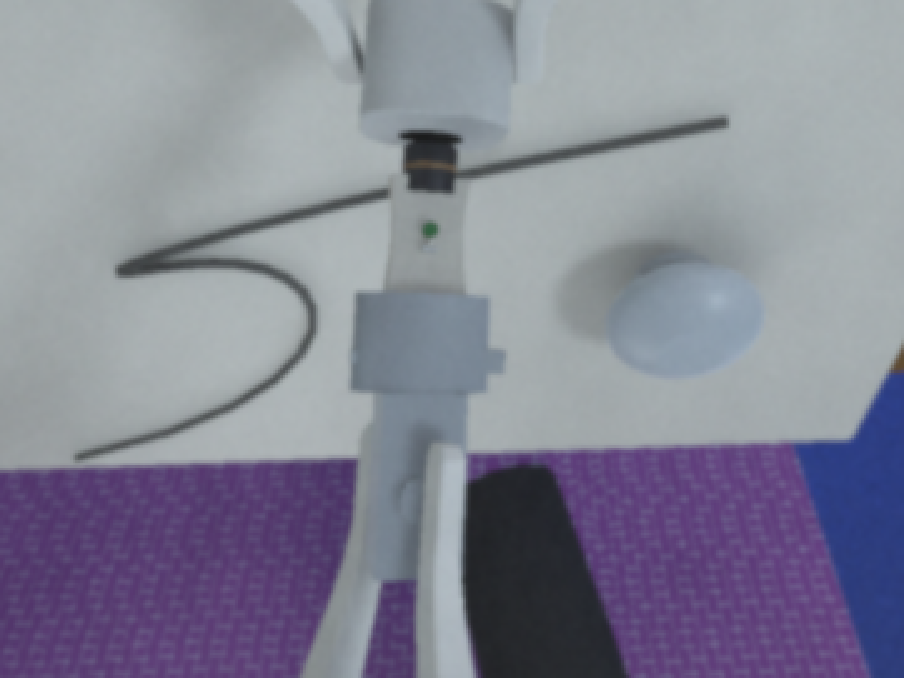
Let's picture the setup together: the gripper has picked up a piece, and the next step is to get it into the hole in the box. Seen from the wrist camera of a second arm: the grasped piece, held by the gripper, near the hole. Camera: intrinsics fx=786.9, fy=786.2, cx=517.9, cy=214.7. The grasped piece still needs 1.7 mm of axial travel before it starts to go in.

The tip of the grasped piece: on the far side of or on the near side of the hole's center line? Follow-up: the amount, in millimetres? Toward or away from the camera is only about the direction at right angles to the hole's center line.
far side, 0.6 mm
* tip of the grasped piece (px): (430, 147)
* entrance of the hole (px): (430, 137)
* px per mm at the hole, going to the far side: 1.2
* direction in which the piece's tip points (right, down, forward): [0.03, -0.99, 0.15]
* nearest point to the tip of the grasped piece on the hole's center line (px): (430, 146)
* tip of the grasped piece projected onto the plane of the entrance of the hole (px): (431, 138)
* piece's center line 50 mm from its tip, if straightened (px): (413, 418)
